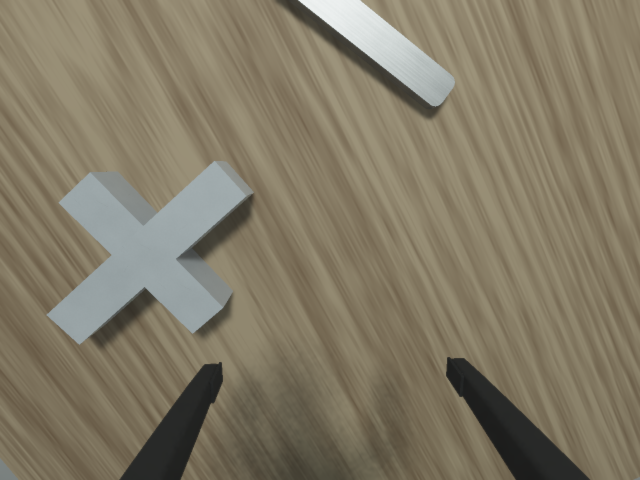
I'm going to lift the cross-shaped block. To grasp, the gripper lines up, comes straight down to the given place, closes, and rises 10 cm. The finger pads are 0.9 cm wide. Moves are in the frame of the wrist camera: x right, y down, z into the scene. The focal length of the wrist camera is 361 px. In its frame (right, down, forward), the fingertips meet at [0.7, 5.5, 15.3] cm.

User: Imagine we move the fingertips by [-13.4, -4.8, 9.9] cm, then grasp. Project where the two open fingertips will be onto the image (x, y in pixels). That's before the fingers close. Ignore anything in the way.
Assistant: [67, 249] and [205, 248]

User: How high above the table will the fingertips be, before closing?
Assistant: 2.0 cm

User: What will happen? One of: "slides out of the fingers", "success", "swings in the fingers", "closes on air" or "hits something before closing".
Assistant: success
